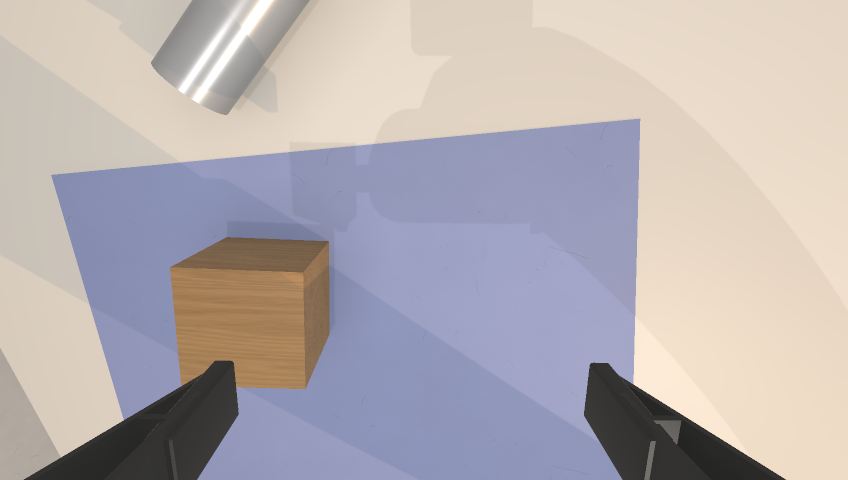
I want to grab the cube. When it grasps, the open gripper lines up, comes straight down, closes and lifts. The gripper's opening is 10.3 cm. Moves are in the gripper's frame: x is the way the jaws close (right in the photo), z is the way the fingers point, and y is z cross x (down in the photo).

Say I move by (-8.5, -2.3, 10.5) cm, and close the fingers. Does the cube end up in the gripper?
No
